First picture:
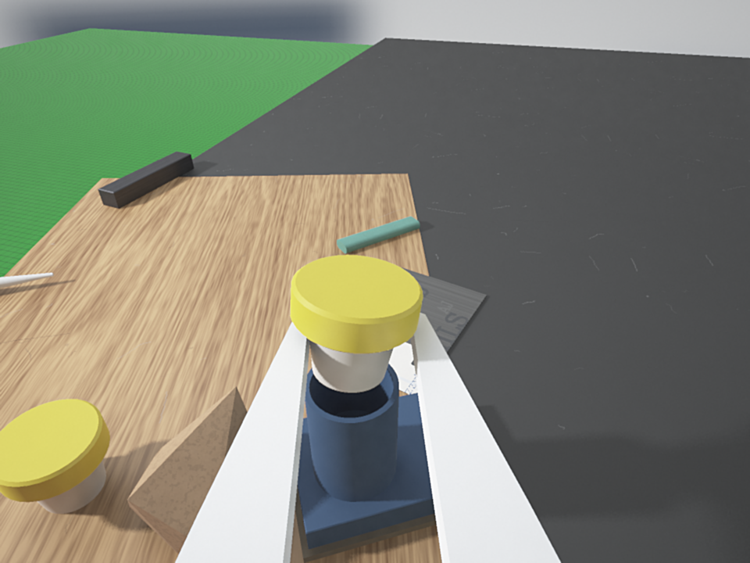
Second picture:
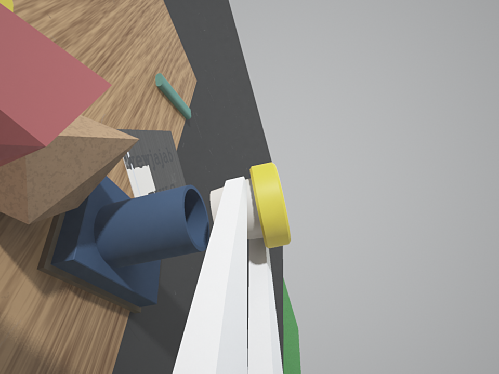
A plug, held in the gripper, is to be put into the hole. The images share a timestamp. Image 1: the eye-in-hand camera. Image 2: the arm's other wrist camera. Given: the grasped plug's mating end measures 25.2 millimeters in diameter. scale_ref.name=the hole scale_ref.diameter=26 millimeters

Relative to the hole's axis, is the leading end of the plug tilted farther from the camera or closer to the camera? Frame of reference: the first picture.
Closer
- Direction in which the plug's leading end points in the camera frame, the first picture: [-0.11, 0.87, 0.49]
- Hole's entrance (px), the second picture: (197, 217)
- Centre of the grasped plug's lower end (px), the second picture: (216, 215)
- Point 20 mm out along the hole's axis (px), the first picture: (349, 335)
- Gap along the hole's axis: 0.009 m
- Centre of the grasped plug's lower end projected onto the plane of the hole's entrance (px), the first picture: (350, 389)
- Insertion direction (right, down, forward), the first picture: [0.00, 0.81, 0.58]
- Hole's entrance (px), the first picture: (351, 384)
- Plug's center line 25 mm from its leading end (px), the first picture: (356, 294)
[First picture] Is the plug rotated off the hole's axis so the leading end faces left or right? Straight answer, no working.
Left
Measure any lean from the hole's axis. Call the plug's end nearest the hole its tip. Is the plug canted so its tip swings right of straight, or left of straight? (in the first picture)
Left
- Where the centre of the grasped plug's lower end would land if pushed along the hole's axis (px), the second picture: (196, 220)
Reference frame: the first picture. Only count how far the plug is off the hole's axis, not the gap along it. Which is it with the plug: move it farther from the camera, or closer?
Move it farther from the camera, 2 mm.
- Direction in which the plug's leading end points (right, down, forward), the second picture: [-0.98, 0.20, 0.03]
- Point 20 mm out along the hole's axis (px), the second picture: (240, 208)
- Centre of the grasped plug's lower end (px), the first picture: (349, 367)
